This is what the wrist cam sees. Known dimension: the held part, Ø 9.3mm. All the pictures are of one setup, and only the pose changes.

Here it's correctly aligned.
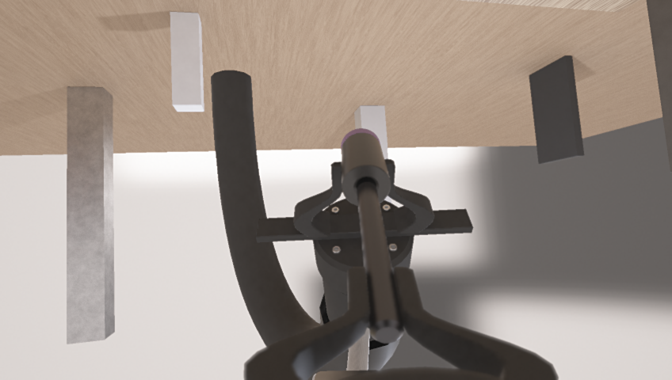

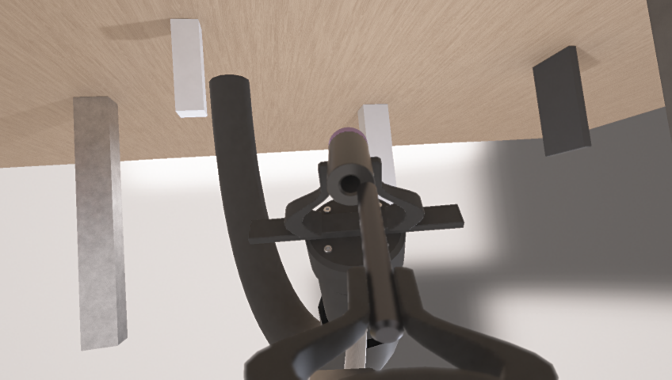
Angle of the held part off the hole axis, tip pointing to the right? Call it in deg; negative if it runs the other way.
0
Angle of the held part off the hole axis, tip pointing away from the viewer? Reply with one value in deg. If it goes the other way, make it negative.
0
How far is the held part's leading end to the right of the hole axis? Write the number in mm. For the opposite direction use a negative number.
7.2
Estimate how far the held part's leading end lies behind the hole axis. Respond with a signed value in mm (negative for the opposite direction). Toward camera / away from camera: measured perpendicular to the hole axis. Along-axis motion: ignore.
1.3
